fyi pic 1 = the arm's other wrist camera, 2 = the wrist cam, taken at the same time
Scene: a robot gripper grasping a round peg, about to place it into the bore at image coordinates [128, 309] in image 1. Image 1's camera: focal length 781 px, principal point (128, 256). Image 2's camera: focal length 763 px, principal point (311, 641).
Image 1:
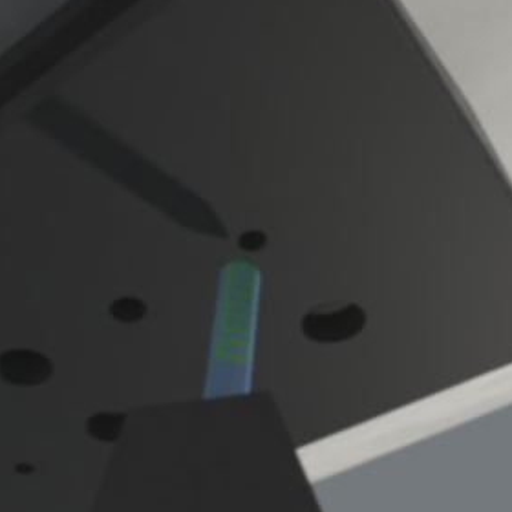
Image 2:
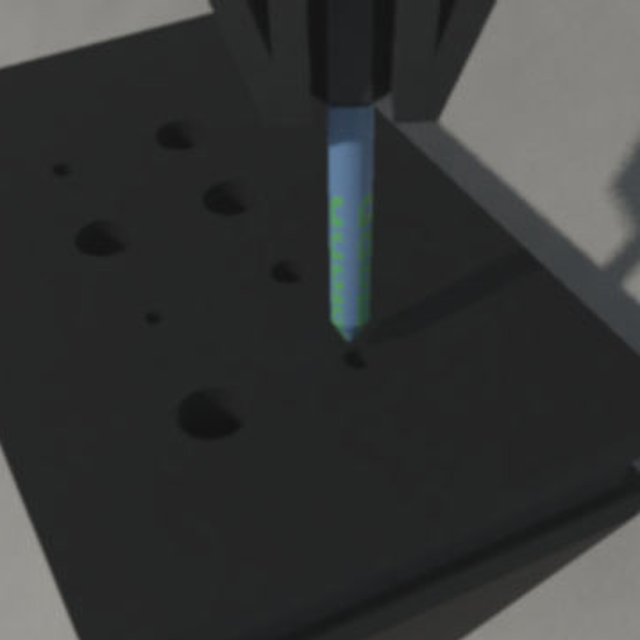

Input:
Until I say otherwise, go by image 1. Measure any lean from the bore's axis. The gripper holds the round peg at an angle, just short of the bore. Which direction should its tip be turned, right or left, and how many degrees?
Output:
Left, 11 degrees

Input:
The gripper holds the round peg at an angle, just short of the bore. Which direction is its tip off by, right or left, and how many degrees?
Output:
Right, 11 degrees

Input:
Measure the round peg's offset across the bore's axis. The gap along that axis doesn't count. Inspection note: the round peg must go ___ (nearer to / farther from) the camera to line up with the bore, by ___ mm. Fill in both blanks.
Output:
Farther from, 9.0 mm

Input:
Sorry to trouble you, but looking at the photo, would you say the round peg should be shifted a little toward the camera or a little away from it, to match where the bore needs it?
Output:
away

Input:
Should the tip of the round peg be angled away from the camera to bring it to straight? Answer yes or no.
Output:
yes

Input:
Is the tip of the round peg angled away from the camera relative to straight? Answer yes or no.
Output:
no

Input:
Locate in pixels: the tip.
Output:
(242, 258)

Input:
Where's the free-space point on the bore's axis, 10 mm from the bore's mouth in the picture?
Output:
(127, 377)

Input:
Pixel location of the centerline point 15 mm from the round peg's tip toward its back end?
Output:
(229, 371)

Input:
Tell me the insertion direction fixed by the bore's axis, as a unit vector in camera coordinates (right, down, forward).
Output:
[0.00, -0.70, 0.71]

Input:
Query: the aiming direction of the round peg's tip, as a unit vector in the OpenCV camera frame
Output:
[0.18, -0.72, 0.67]

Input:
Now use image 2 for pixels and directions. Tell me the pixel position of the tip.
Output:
(350, 338)

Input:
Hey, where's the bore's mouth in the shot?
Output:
(289, 271)

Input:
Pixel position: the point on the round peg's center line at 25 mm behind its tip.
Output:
(351, 64)

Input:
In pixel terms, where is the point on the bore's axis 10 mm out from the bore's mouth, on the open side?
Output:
(284, 189)

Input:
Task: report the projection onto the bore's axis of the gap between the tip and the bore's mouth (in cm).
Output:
0.16 cm

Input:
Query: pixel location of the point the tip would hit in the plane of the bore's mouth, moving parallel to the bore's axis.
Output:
(349, 350)

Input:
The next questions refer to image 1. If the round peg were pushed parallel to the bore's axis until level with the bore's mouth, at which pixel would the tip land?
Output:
(240, 248)
